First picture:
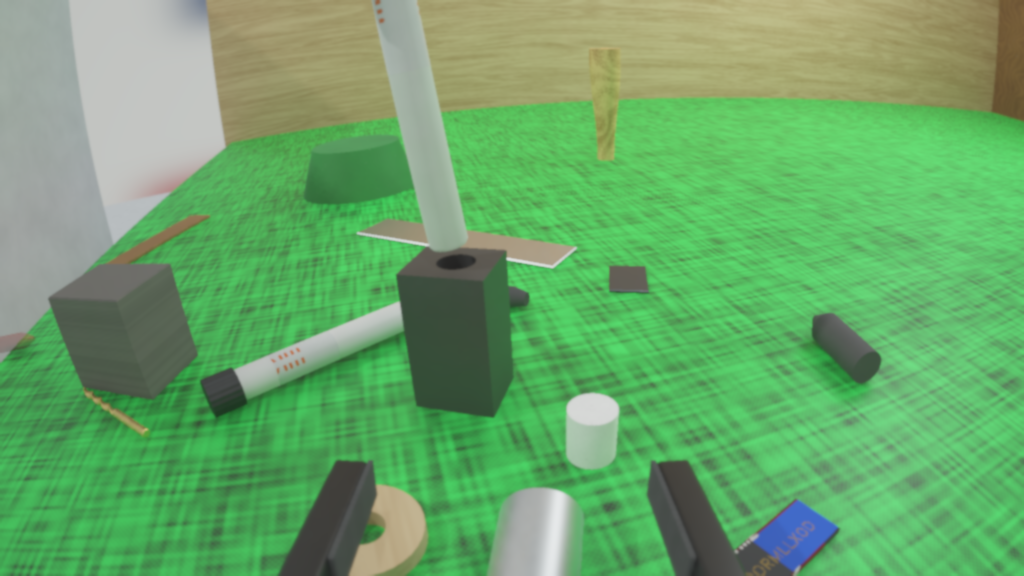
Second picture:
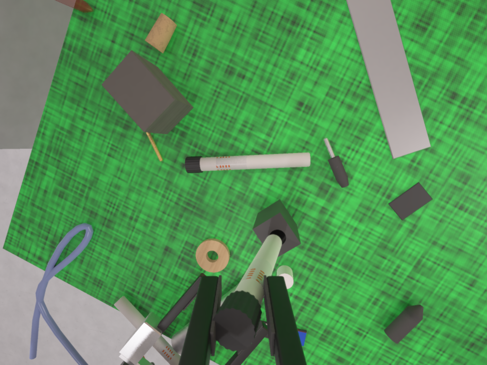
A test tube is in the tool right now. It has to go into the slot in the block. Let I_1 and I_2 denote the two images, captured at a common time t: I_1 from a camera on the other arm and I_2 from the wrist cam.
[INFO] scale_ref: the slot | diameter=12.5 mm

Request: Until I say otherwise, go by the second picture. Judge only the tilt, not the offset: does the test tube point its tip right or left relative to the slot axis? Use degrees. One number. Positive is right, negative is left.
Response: 6.1

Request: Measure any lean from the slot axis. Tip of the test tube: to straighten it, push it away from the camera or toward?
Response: Toward

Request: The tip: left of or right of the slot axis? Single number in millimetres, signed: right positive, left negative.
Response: -2.6

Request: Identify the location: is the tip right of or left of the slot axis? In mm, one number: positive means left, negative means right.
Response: 2.6

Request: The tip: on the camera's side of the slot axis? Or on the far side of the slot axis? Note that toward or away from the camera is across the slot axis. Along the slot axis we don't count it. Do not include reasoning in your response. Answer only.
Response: far side

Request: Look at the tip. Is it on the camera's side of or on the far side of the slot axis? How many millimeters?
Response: far side, 1.2 mm

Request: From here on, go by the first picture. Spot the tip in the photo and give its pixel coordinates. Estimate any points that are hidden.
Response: (449, 244)

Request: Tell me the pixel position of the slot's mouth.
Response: (456, 261)

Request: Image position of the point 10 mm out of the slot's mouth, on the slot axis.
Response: (453, 231)

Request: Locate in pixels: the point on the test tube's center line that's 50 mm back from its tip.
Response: (411, 79)

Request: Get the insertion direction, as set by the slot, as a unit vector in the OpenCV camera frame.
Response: [0.05, 0.90, 0.43]

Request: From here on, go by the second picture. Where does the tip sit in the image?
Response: (273, 242)

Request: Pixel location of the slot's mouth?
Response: (277, 237)

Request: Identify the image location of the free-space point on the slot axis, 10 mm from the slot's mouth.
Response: (277, 242)

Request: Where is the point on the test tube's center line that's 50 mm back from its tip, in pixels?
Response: (261, 267)

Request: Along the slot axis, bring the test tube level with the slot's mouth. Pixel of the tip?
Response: (273, 239)

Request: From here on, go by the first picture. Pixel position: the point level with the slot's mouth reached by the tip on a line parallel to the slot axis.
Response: (451, 265)
